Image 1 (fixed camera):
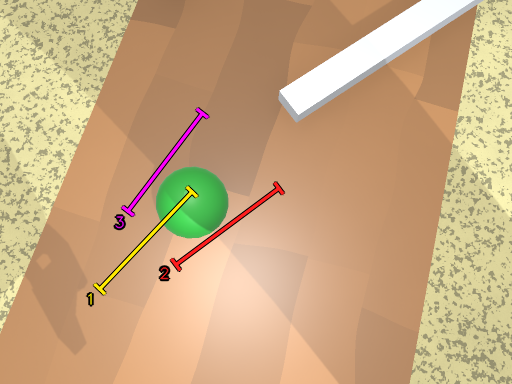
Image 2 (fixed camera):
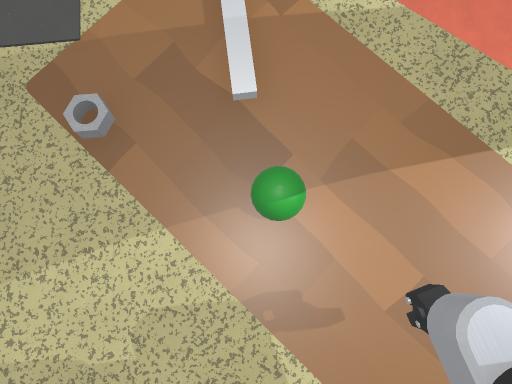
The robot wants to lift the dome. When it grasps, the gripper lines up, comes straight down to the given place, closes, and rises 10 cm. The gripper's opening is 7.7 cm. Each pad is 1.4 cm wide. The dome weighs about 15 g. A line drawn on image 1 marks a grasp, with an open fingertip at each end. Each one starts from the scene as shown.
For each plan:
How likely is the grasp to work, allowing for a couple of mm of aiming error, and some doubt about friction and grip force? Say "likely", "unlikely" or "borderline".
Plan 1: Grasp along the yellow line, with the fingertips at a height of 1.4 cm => unlikely
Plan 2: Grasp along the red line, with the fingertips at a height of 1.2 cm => unlikely
